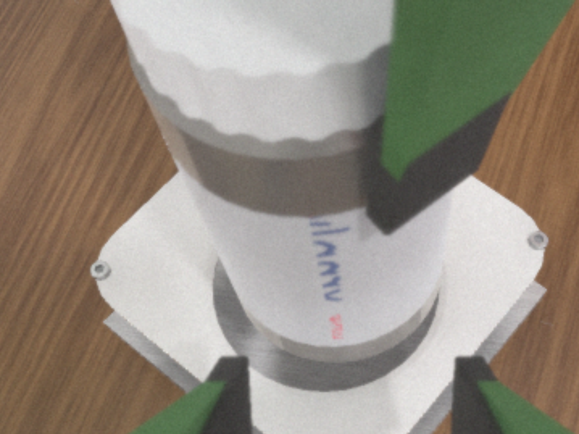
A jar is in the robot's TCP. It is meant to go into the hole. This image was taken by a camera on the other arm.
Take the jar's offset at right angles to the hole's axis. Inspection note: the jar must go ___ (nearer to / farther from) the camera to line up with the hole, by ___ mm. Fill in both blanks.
Nearer to, 2.2 mm
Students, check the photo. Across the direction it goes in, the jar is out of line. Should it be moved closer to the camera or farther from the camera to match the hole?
Closer
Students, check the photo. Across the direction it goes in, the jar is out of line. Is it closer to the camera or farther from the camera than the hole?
Farther
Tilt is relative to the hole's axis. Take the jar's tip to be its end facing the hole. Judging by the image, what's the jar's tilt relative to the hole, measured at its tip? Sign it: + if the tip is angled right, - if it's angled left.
2°
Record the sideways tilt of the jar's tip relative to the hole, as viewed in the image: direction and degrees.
Right, 2°
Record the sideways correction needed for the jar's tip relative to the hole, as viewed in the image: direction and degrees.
Left, 2°
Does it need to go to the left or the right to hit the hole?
left
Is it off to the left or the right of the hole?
right
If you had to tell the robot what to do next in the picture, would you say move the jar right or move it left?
I'd say move it left.
